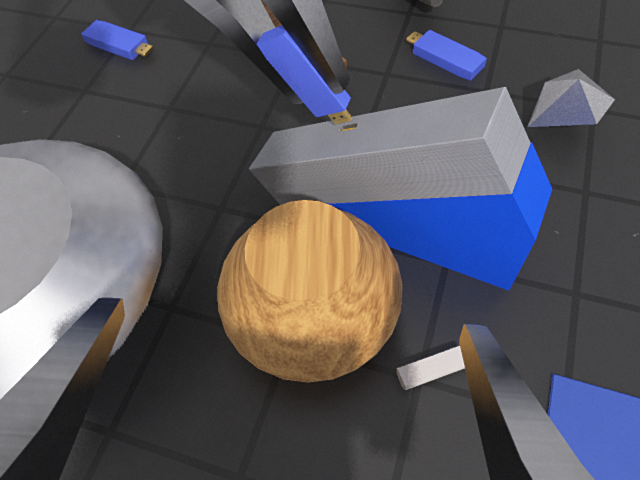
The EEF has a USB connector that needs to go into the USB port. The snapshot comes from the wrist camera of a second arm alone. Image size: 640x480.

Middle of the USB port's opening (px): (348, 127)
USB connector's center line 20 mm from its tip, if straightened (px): (314, 78)
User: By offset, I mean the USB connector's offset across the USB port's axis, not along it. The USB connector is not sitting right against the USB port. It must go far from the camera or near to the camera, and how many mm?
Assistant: Near to the camera, by 2.1 mm.
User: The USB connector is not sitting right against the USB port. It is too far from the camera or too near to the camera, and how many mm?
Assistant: Too far from the camera, by 2.1 mm.
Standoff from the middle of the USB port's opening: 2.1 mm
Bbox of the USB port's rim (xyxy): [338, 123, 357, 131]
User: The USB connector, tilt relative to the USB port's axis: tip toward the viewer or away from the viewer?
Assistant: Away
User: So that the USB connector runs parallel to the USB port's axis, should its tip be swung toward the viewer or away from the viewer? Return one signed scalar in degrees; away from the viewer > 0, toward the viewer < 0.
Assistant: -4
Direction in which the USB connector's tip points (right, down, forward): [0.57, 0.54, 0.62]
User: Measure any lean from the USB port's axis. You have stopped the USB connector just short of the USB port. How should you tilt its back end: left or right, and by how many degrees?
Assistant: Right, 4°
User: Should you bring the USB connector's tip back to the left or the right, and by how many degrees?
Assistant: The left, 4°
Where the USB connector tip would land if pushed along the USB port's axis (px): (346, 125)
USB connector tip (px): (343, 120)
